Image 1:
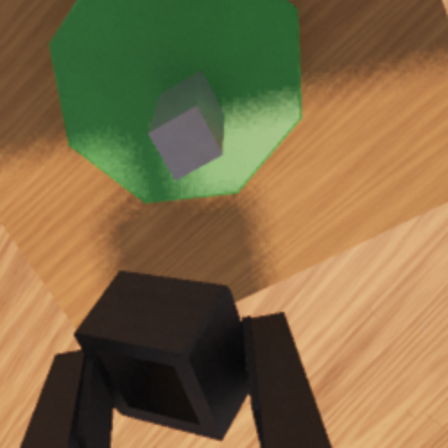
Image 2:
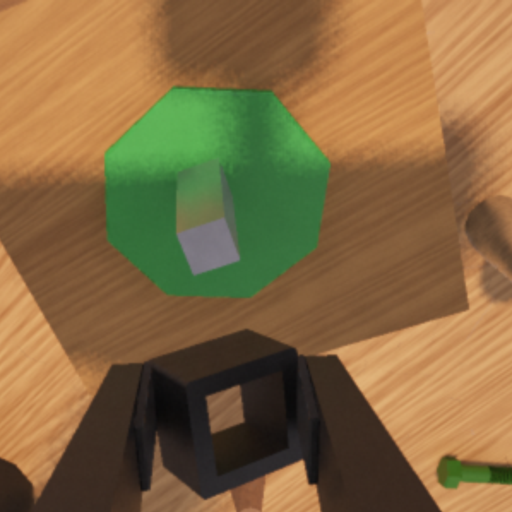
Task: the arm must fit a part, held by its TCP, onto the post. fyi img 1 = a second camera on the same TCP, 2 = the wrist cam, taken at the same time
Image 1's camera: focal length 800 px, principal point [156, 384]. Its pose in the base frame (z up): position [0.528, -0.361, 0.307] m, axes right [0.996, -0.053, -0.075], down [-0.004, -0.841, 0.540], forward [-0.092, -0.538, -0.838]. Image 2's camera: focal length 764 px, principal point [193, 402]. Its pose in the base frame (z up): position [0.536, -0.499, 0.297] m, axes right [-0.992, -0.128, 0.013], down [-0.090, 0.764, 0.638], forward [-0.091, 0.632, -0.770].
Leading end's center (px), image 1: [190, 322]
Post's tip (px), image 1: [185, 144]
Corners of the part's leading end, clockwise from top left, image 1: [117, 268], [230, 284], [262, 375], [157, 354]
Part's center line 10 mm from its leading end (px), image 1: [159, 371]
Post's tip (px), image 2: [208, 247]
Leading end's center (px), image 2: [206, 398]
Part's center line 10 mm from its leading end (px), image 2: [238, 417]
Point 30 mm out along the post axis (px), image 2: [212, 316]
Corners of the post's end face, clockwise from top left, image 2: [176, 233], [224, 217], [240, 260], [193, 275]
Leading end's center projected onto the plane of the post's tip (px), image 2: [198, 215]
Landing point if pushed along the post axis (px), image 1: [202, 179]

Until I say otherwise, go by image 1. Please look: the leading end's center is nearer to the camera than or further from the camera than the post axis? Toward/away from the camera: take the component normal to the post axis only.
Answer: Further

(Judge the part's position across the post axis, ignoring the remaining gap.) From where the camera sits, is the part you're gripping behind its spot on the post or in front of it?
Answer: Behind

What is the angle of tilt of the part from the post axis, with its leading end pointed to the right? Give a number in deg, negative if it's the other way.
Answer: 22

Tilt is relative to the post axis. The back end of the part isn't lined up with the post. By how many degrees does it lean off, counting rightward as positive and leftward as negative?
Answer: -22°

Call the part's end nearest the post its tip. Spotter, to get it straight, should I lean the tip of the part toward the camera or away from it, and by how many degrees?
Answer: Away from the camera, 27°

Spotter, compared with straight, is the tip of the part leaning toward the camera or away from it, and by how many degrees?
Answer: Toward the camera, 27°

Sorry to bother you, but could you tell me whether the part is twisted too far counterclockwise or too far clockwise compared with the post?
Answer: Clockwise

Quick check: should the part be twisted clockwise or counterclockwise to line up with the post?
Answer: counterclockwise
